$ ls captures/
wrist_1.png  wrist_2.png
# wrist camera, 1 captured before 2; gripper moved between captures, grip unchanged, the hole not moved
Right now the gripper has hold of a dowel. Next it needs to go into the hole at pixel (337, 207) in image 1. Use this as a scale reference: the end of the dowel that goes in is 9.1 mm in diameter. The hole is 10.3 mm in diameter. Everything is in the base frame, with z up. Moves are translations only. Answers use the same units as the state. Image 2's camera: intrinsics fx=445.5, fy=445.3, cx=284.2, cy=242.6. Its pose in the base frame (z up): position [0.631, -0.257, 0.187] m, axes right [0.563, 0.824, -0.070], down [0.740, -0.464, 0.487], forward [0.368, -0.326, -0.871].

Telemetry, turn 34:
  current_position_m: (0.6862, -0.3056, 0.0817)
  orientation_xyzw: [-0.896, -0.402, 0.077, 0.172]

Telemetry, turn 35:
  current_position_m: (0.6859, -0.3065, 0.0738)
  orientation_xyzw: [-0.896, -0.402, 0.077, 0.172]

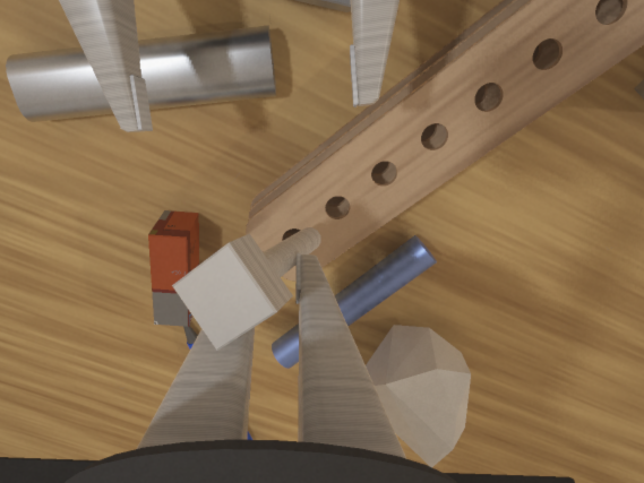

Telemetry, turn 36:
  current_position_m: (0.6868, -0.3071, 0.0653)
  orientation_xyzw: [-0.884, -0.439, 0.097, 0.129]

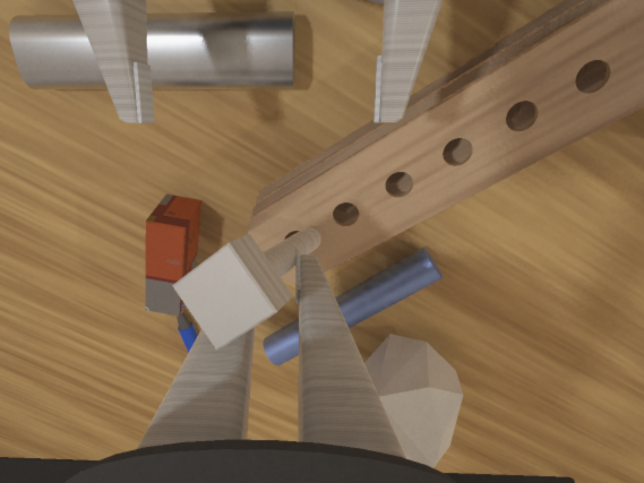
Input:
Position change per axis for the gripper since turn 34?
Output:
(0.0006, -0.0015, -0.0164)
